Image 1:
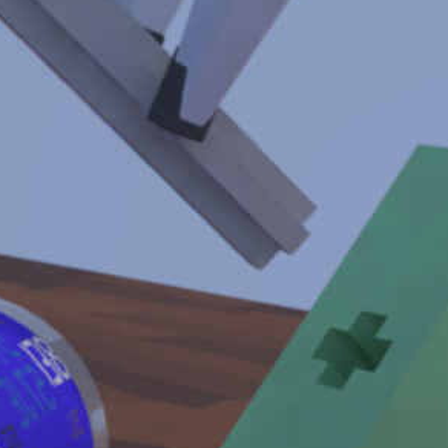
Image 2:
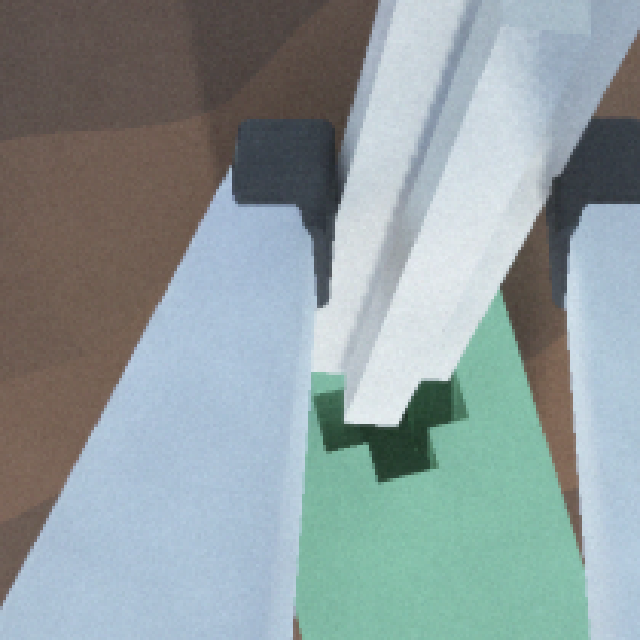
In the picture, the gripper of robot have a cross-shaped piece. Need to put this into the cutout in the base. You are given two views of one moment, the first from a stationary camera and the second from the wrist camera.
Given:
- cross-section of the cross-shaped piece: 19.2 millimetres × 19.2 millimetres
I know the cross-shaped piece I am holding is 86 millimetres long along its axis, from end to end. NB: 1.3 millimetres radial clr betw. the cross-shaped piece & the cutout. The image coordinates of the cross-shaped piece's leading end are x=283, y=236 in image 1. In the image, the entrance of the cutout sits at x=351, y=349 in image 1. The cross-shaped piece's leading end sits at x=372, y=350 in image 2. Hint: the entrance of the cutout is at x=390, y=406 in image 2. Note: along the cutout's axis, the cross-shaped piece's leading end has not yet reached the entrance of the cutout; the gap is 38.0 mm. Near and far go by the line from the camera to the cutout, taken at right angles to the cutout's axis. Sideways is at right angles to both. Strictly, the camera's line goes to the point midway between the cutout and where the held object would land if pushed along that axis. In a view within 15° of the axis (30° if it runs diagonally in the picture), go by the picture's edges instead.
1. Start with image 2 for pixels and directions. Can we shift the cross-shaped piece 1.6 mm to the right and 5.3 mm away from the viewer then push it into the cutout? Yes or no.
No. Swing the cross-shaped piece's rear end 10.9° to the left, pivoting on its leading end. Roll it 14.7° anticlockwise, as seen from its rear end. Then make that move, and push it straight in.
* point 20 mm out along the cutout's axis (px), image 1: x=307, y=299
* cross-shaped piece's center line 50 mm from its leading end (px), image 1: x=133, y=84
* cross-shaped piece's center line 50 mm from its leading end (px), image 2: x=449, y=156
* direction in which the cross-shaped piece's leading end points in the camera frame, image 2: [-0.16, 0.41, 0.90]
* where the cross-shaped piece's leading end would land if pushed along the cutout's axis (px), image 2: x=383, y=441
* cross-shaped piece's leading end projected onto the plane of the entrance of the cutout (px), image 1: x=369, y=334
